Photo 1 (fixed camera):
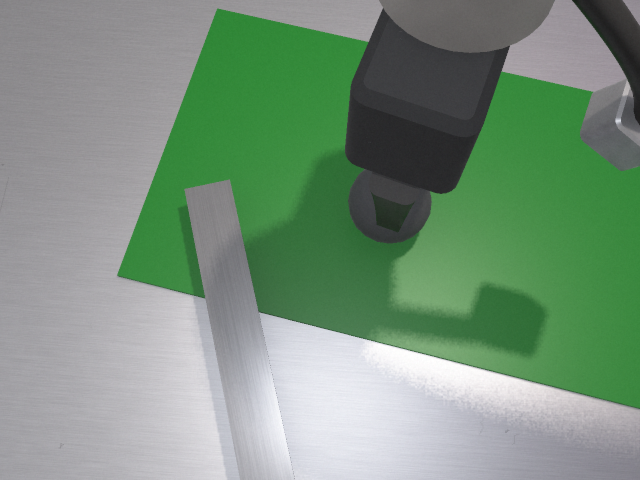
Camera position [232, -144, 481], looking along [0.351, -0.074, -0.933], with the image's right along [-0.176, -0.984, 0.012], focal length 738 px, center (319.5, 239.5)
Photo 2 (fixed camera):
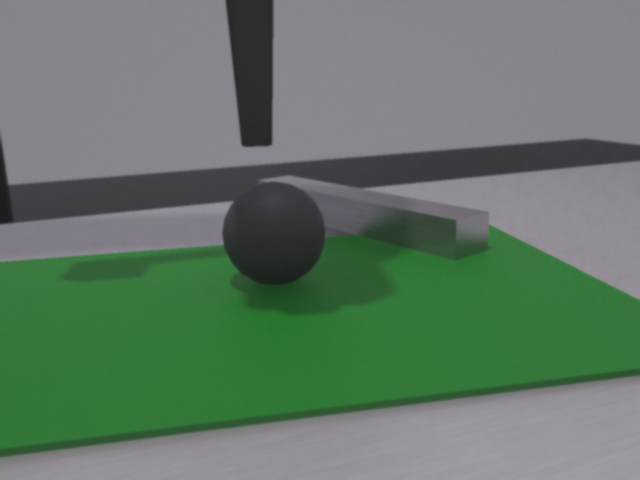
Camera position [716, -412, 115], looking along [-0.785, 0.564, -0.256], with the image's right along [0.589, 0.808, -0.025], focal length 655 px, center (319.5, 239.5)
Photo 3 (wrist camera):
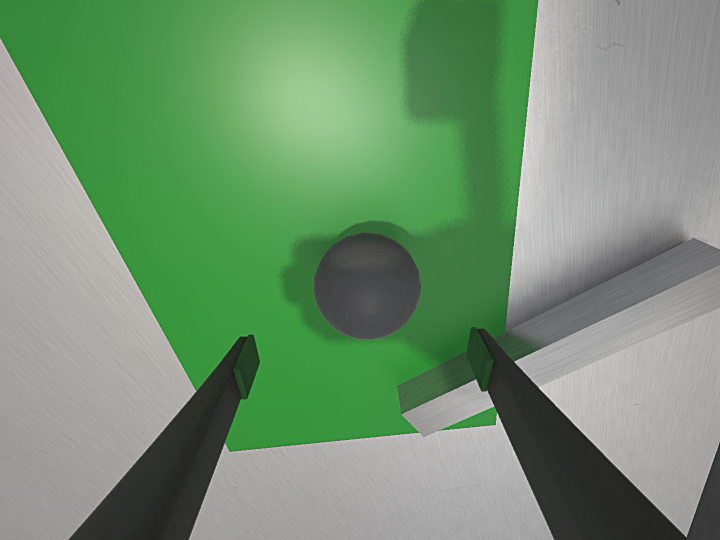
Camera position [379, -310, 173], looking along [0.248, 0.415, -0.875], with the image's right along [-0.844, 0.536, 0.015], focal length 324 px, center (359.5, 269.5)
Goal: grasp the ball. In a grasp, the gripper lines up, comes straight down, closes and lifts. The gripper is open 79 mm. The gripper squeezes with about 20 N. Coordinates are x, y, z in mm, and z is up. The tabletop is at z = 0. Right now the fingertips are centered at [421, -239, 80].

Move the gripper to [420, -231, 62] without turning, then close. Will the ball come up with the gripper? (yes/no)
no

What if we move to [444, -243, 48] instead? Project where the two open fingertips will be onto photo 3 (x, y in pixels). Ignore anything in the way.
[232, 315] and [398, 310]

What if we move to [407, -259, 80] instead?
[249, 292] and [483, 284]
